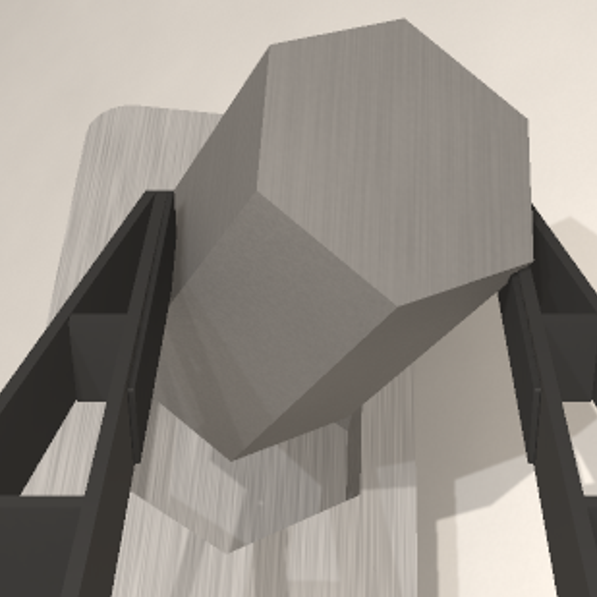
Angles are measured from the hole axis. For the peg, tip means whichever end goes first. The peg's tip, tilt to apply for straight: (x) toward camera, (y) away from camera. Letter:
x
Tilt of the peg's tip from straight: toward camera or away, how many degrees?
Away, 9°
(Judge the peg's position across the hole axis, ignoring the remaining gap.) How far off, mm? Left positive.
1 mm
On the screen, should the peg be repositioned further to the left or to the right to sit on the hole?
It should be repositioned further to the right.
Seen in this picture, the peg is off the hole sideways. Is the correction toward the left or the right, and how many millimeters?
Toward the right, 1 mm
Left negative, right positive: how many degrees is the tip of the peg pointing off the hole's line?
-17°
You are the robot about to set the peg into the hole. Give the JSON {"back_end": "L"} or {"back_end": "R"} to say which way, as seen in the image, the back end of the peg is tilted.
{"back_end": "R"}
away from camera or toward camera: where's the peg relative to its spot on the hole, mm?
away from camera, 2 mm
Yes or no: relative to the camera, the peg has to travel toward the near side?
Yes
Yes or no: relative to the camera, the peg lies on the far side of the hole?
Yes
